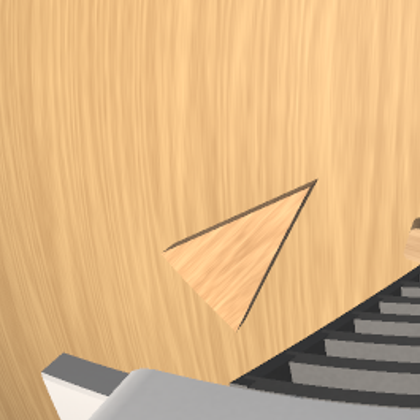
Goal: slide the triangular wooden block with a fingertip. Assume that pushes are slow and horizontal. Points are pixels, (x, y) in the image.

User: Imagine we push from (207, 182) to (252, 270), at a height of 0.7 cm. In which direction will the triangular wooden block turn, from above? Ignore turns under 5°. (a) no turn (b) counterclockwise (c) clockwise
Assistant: c
